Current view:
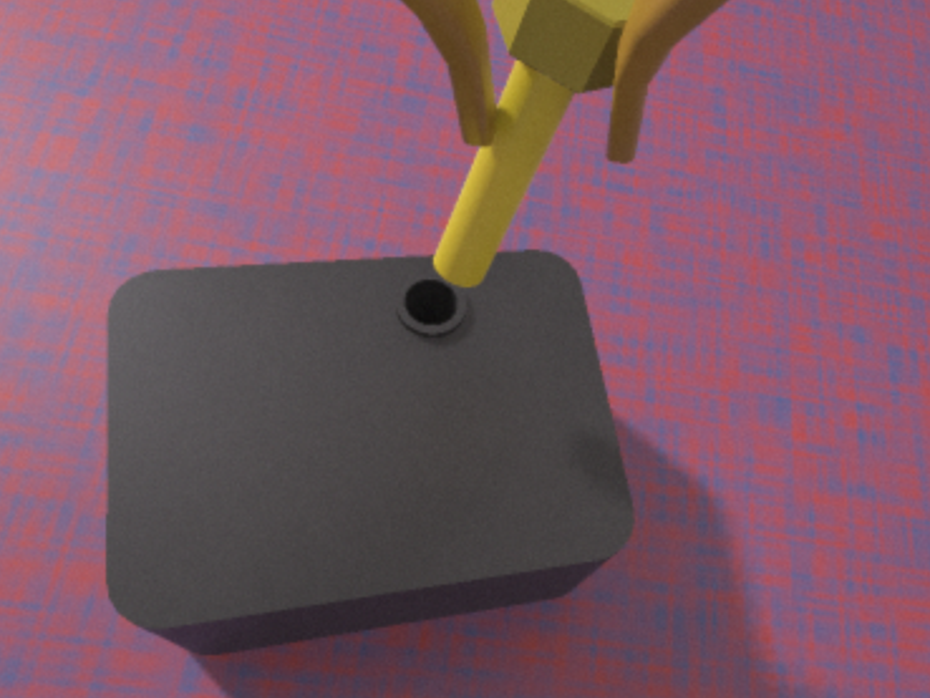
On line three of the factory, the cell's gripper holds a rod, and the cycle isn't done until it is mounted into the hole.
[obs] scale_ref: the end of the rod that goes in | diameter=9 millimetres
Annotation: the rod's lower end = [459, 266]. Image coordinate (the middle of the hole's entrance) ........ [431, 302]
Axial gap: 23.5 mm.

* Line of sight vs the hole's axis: 31 deg
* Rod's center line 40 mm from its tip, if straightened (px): [485, 88]
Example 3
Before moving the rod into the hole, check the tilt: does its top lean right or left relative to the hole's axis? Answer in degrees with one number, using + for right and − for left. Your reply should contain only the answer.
12
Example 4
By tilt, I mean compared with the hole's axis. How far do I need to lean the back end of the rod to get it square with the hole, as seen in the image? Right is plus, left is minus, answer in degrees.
-12°
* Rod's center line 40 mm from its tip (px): [554, 59]
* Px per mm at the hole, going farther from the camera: 4.4
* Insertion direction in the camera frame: [-0.19, 0.37, 0.91]
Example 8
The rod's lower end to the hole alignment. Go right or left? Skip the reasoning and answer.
Left
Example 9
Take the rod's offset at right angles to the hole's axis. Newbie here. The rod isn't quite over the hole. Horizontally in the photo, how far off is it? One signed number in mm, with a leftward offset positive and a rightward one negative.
-4 mm
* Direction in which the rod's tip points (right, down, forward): [-0.40, 0.55, 0.74]
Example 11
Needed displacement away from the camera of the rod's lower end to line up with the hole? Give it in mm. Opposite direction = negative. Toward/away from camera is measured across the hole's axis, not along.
6
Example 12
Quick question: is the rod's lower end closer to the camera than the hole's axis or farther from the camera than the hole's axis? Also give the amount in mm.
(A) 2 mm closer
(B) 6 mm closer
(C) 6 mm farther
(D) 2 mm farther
B
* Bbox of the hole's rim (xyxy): [404, 279, 457, 325]
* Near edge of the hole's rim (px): [428, 325]
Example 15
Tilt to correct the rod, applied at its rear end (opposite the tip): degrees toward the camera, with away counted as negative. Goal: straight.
14°
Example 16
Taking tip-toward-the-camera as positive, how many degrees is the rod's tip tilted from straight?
14 degrees
